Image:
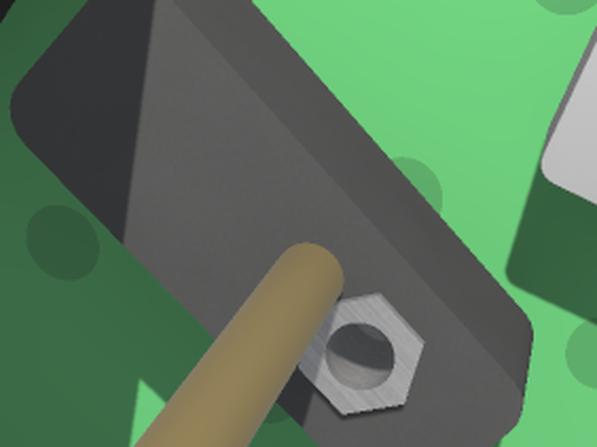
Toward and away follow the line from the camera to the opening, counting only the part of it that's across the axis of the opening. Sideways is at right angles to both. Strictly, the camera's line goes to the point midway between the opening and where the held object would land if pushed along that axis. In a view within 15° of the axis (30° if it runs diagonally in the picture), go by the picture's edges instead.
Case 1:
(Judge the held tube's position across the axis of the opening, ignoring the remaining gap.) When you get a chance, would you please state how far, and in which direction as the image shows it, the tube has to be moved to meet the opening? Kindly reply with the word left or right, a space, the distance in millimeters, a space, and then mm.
right 13.2 mm
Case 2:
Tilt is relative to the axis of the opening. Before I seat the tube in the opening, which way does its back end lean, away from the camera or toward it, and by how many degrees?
Away from the camera, by 4 degrees.
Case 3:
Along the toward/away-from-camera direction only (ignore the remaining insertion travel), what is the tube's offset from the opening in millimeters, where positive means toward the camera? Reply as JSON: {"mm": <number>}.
{"mm": 7.3}
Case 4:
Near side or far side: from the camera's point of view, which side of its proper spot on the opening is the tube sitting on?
Near side
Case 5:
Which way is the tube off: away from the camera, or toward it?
toward
